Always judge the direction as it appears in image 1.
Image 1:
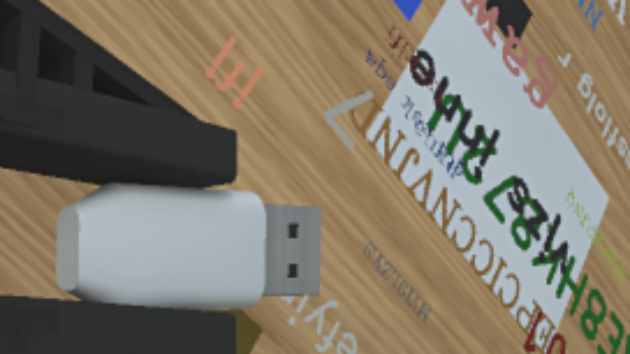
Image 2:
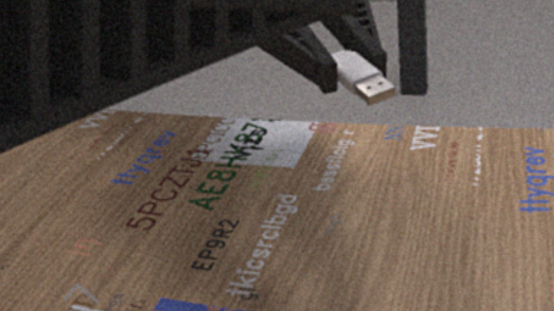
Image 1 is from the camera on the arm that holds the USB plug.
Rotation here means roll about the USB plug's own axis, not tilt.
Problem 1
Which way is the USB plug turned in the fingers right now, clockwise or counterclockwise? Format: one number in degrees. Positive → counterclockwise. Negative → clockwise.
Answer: -6
